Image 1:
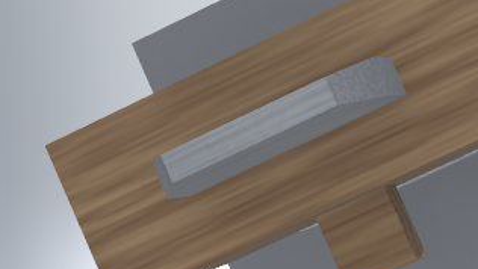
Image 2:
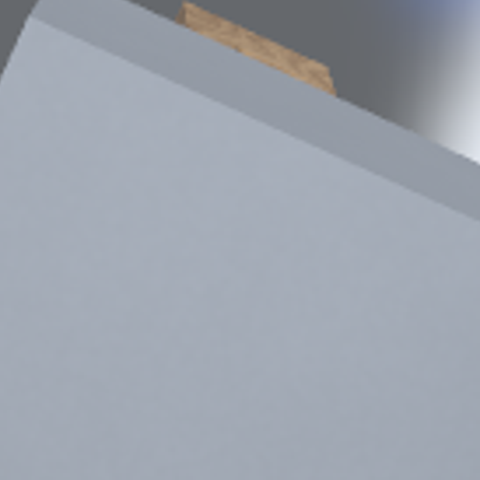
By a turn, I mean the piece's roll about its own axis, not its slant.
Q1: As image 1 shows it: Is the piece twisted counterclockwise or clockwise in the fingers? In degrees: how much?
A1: counterclockwise, 26°
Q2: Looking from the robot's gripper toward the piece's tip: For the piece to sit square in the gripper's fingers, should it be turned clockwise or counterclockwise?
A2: counterclockwise
